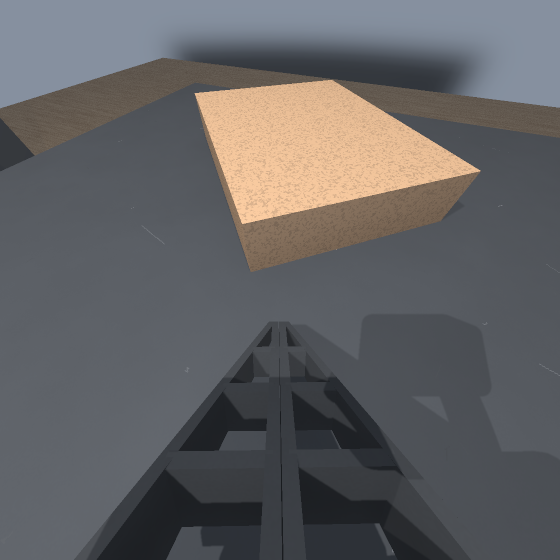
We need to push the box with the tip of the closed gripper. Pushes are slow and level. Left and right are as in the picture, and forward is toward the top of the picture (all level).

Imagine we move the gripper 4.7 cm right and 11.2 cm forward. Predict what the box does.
It slides, and turns counterclockwise by about 10° (seen from above).

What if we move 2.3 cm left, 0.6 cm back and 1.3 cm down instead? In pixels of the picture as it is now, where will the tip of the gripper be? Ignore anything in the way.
(234, 346)

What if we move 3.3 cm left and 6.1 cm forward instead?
(228, 238)
